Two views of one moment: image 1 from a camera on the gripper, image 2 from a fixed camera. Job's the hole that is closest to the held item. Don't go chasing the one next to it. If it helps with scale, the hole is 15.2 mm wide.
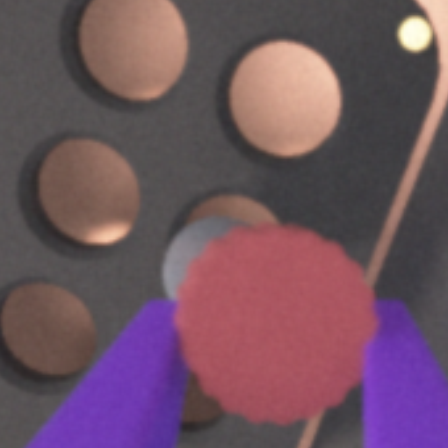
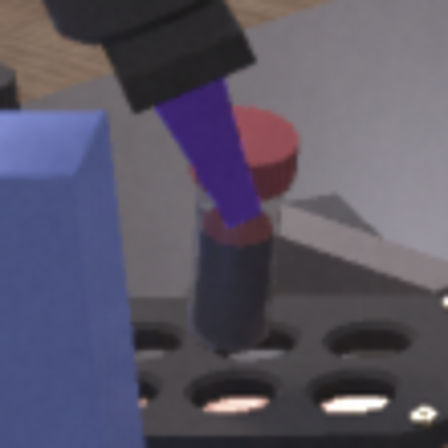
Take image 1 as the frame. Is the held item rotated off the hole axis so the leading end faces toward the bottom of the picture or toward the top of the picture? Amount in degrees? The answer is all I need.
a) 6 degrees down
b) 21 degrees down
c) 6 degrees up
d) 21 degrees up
a

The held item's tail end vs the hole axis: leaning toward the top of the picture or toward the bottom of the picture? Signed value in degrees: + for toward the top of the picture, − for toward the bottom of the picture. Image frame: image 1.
6

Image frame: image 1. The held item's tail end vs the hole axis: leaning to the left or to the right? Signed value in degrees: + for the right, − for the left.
16

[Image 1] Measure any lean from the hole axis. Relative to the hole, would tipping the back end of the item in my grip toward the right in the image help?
No

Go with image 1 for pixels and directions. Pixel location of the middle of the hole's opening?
(230, 251)

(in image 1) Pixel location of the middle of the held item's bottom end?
(219, 272)

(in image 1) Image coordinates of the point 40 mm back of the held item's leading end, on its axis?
(277, 323)

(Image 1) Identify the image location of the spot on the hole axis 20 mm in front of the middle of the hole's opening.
(210, 287)

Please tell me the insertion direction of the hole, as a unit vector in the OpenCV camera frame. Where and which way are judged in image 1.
[0.02, -0.33, 0.94]

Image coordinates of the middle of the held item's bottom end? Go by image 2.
(227, 330)

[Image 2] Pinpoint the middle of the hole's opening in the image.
(233, 389)

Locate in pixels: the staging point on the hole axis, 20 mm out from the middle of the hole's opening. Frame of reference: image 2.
(224, 287)

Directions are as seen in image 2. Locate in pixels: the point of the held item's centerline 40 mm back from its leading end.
(244, 146)

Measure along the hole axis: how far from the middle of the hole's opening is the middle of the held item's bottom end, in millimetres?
11.6 mm

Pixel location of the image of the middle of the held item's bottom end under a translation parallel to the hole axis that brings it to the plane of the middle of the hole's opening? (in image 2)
(233, 389)

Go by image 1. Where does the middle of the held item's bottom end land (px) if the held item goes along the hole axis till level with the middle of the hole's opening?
(230, 252)
